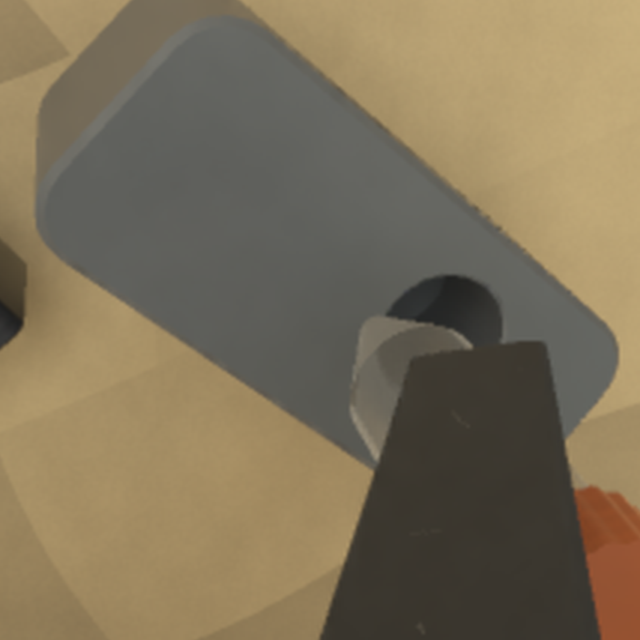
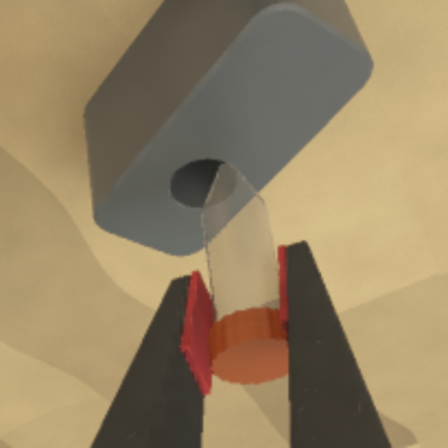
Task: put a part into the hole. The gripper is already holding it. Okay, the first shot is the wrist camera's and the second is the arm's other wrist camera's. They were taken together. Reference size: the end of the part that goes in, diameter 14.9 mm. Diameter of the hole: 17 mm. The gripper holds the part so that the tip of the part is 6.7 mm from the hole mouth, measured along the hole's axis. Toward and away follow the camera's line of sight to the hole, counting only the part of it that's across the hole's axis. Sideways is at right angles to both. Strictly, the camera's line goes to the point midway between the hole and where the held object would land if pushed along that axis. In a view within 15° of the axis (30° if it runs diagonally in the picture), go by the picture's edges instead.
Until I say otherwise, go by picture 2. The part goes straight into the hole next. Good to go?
Not yet. Tilt the part's tail end 4 degrees right and 4 degrees towards the camera, pivoting on its tip. Move the part 6.5 mm left and 10.5 mm away from the camera. Then slide it straight in.
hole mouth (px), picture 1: [443, 338]
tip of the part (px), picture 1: [375, 330]
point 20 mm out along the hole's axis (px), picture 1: [500, 414]
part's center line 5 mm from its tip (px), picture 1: [389, 350]
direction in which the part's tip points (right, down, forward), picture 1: [-0.43, -0.28, 0.86]
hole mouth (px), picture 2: [203, 185]
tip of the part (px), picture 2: [227, 168]
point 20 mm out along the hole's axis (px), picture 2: [216, 244]
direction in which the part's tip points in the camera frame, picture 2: [-0.14, -0.81, 0.57]
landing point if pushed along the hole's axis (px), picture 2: [222, 149]
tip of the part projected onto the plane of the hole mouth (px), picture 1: [360, 307]
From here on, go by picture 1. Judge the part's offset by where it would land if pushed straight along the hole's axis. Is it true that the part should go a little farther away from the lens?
Yes
